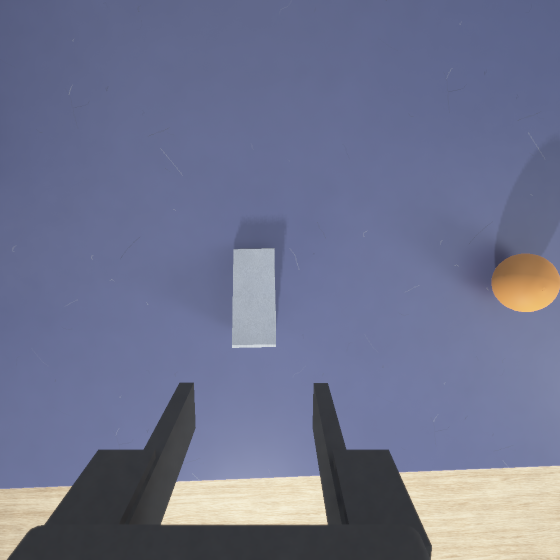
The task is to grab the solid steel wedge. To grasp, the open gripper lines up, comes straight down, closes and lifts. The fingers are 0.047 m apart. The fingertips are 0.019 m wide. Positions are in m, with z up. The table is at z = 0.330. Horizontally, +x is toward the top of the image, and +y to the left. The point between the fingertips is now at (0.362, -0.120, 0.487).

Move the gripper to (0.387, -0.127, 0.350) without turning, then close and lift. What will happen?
The fingers miss it, and close on air.

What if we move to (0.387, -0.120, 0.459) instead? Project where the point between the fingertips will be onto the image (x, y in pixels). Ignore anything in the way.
(257, 322)

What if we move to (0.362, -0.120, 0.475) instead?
(255, 389)

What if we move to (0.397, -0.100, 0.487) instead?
(201, 318)

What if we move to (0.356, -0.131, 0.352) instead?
(279, 318)

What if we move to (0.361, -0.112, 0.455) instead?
(240, 370)

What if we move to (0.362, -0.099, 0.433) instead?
(221, 353)

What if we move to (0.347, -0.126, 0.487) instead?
(269, 437)
